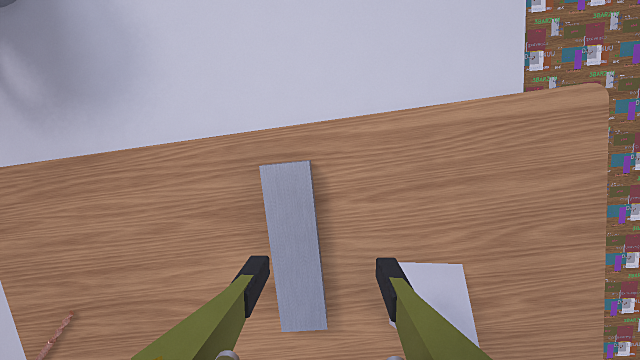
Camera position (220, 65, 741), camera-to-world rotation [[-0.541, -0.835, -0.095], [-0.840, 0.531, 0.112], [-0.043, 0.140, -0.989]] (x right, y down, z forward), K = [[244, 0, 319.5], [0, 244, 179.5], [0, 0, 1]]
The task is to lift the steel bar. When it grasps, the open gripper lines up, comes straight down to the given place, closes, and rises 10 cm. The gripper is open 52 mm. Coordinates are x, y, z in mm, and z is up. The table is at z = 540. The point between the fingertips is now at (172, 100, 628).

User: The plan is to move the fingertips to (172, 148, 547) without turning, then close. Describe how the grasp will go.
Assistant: A finger hits the steel bar on the way in.

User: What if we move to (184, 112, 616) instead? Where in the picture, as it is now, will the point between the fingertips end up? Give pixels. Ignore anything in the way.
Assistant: (291, 249)

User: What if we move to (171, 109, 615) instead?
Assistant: (310, 264)

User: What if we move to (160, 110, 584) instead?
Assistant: (322, 257)

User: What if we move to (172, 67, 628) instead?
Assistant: (380, 232)

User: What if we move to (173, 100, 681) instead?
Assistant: (314, 359)

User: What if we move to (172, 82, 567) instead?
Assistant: (345, 213)

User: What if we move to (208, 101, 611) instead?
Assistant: (286, 199)
